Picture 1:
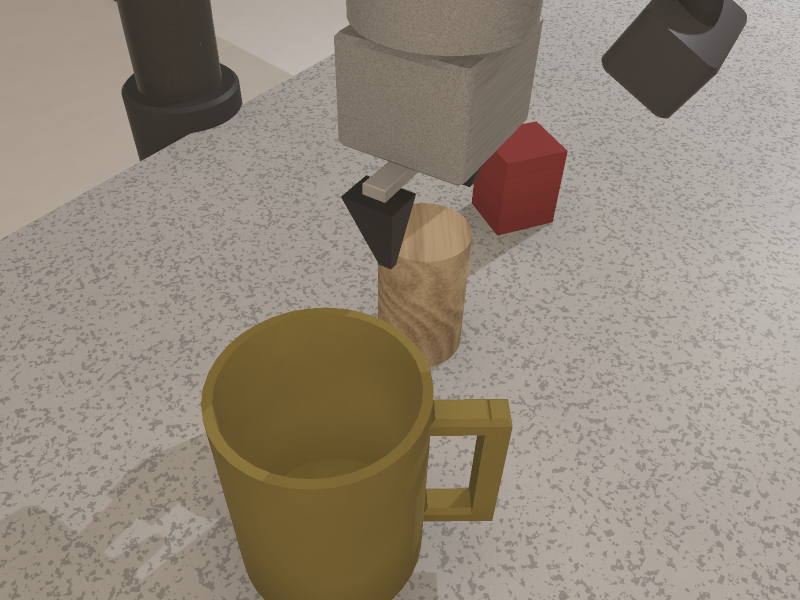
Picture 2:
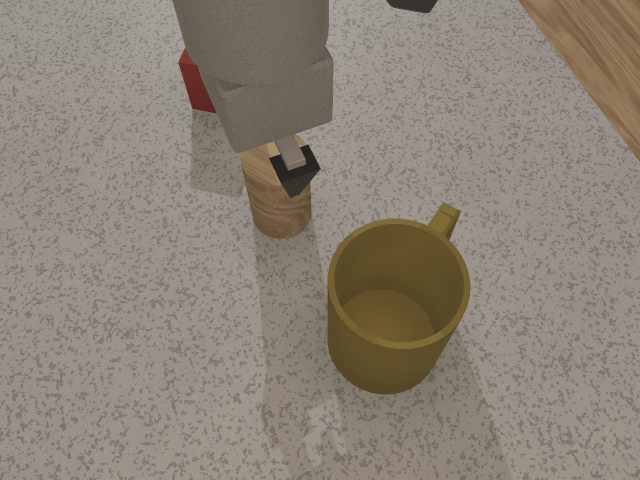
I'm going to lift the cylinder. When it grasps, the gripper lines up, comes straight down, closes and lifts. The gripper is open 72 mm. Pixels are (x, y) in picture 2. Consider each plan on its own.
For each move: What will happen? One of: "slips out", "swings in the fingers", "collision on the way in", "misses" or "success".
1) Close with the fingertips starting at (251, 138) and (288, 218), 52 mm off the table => success
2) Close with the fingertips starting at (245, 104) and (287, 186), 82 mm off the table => misses
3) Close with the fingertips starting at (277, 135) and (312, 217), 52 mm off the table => success
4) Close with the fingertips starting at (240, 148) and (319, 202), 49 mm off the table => success
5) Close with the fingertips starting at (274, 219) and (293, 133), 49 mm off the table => success
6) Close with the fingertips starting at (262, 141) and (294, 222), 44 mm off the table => success
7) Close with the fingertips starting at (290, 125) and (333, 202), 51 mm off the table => slips out
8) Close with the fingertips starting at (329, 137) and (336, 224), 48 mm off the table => misses
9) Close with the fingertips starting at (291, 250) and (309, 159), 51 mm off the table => collision on the way in
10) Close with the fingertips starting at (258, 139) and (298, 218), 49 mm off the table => success
